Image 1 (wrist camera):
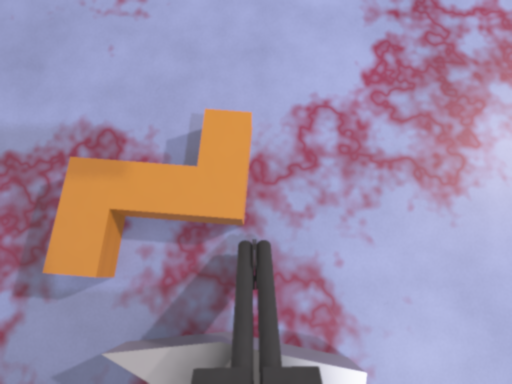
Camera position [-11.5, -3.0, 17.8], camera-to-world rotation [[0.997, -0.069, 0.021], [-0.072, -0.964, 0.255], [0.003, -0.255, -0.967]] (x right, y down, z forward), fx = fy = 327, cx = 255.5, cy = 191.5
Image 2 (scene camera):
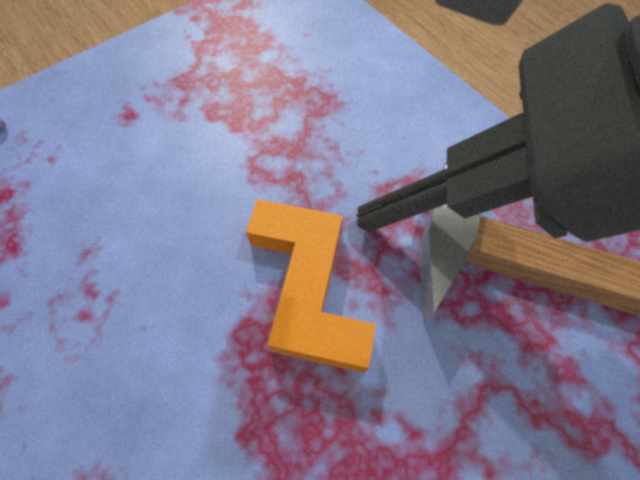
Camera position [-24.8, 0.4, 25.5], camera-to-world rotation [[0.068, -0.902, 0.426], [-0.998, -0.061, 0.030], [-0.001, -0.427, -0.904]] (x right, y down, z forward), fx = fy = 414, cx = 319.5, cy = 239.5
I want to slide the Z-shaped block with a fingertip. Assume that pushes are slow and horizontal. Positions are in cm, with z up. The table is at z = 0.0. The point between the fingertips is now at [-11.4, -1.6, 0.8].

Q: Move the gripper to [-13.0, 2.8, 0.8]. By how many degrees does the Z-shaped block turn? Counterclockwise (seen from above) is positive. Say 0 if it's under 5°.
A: 27
